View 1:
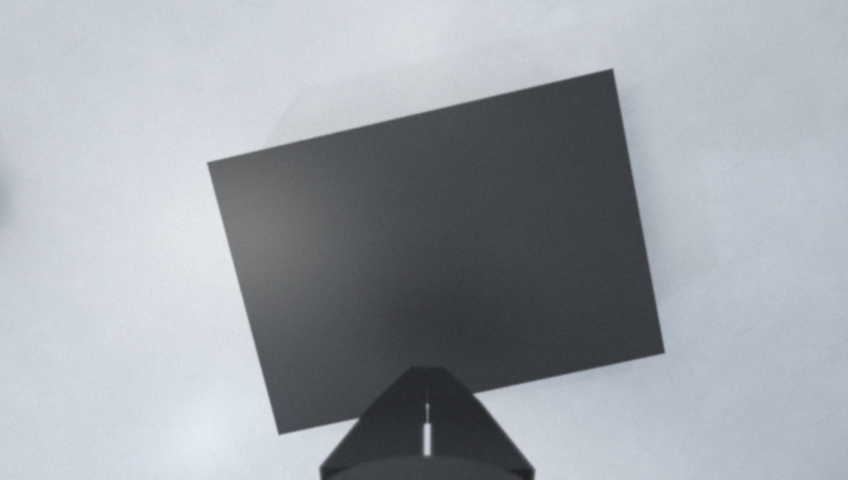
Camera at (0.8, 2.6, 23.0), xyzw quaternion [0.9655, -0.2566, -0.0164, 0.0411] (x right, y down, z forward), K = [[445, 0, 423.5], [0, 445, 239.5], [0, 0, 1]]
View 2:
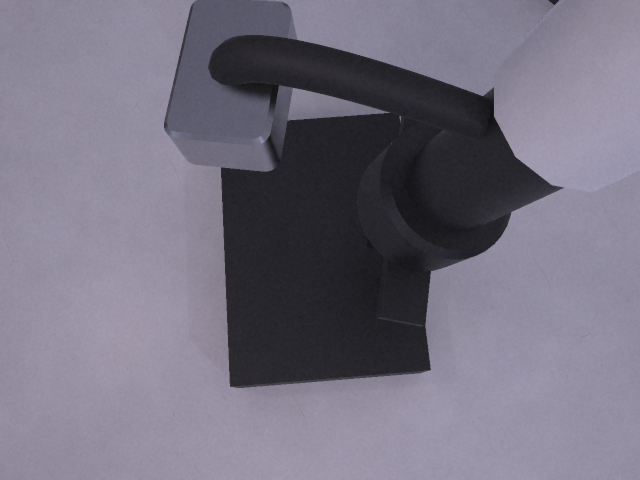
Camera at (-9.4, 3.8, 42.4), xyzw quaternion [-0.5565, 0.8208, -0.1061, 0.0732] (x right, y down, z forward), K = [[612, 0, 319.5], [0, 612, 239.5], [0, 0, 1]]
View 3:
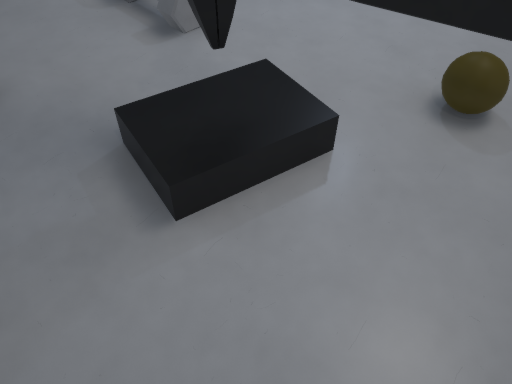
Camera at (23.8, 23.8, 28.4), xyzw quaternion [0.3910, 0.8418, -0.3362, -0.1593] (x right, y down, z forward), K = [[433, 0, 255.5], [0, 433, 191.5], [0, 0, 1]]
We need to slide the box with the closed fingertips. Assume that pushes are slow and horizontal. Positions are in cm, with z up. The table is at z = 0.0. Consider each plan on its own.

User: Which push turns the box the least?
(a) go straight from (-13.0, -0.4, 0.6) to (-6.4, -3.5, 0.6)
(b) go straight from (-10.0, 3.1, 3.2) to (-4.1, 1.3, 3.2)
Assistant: (b)

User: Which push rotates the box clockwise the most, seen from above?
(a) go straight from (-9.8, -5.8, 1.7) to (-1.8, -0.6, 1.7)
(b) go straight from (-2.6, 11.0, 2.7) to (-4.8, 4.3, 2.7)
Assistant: (a)

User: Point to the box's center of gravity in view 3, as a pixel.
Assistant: (226, 129)

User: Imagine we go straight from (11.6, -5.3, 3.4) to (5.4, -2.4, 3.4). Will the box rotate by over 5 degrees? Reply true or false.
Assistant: false

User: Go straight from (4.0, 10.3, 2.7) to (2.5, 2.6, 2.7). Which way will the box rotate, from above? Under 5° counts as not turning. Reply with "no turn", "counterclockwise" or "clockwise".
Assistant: clockwise

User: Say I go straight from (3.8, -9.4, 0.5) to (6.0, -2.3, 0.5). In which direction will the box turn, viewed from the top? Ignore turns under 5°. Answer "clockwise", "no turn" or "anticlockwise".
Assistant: anticlockwise

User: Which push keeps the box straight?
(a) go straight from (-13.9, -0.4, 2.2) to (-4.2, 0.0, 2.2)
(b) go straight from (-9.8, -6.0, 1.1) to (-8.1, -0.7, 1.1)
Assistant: (a)

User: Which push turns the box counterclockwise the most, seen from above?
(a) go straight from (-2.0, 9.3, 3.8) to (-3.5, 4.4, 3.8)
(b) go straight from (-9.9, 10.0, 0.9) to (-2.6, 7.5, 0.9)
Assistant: (a)
